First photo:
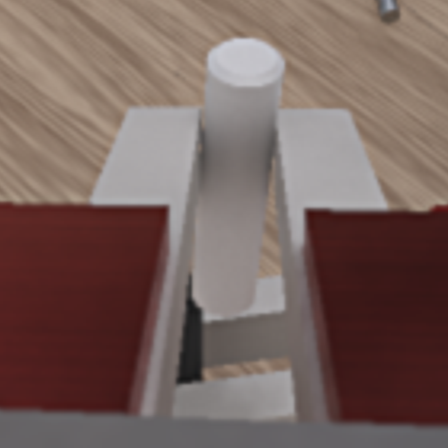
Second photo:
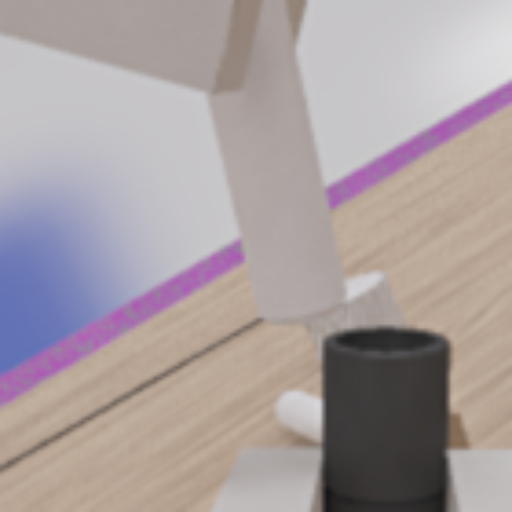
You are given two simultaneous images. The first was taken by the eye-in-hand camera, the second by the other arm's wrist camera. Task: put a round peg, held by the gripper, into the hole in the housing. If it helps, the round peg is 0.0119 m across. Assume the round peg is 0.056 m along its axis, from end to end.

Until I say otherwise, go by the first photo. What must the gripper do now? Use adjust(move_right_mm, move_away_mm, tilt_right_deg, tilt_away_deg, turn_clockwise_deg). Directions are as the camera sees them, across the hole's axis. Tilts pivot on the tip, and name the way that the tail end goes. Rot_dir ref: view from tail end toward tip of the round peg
adjust(-12.5, 9.3, -3, 11, 0)
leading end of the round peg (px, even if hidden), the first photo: x=222, y=295
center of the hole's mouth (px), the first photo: x=157, y=291
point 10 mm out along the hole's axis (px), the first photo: x=156, y=249
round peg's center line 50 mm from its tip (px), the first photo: x=243, y=87
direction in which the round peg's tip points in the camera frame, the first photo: [-0.01, 0.75, 0.66]
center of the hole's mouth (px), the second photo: x=385, y=339
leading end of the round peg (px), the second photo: x=305, y=314
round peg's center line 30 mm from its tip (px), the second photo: x=252, y=81
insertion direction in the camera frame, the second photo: [0.02, 0.95, 0.30]
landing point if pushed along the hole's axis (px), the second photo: x=305, y=359
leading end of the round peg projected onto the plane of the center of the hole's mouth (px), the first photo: x=222, y=321
